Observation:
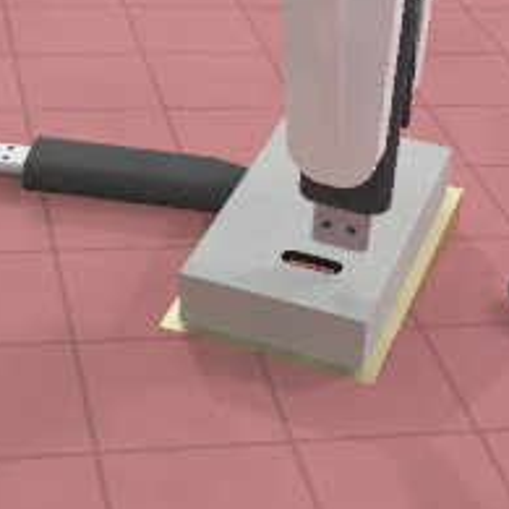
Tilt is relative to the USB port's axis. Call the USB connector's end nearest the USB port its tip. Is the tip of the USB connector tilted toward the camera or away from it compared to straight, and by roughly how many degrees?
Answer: Toward the camera, 6°
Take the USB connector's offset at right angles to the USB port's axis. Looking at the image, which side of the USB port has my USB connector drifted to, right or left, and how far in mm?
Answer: Right, 4 mm
